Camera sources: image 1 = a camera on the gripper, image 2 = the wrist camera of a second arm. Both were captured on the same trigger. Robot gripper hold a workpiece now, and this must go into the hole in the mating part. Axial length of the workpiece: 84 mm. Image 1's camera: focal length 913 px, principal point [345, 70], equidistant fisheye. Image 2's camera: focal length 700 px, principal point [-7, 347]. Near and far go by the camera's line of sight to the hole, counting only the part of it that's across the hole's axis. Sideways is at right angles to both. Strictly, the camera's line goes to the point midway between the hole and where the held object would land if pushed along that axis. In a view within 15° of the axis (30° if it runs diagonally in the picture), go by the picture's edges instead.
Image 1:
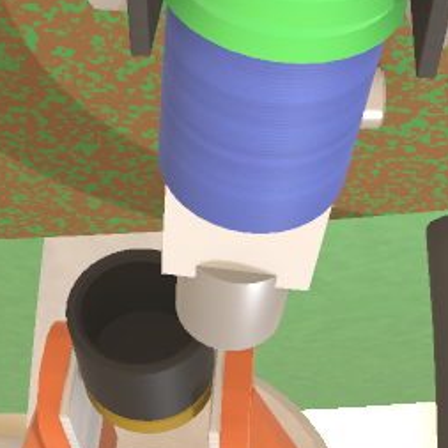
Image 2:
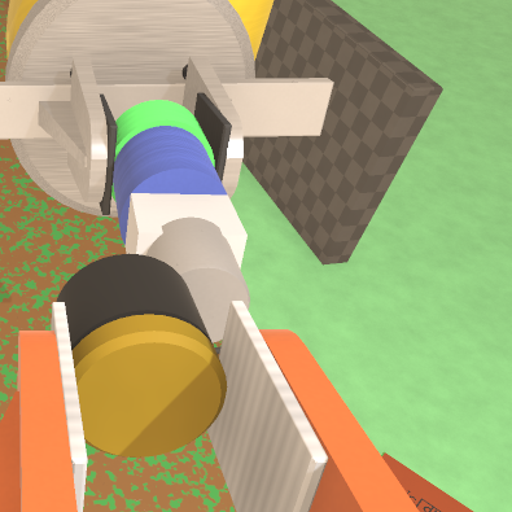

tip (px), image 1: [229, 306]
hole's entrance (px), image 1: [139, 307]
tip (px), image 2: [201, 308]
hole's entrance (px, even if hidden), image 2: [121, 314]
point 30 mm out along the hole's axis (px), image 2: [101, 236]
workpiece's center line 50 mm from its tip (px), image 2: [167, 195]
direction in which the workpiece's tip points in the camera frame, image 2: [-0.08, 0.57, -0.82]
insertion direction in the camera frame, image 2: [-0.01, 0.57, -0.82]
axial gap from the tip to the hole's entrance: 2 mm
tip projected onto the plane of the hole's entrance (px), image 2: [204, 315]
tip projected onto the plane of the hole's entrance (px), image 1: [229, 313]

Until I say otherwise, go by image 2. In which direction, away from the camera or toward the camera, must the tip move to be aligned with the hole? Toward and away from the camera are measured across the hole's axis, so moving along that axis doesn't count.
toward

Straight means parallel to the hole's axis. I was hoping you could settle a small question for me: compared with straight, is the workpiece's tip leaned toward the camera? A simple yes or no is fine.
Yes

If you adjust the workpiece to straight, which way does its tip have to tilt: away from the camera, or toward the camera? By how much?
Away from the camera, 2.0 degrees

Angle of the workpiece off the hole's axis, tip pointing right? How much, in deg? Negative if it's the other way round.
-3.9

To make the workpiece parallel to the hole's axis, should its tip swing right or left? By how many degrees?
right, 3.9°
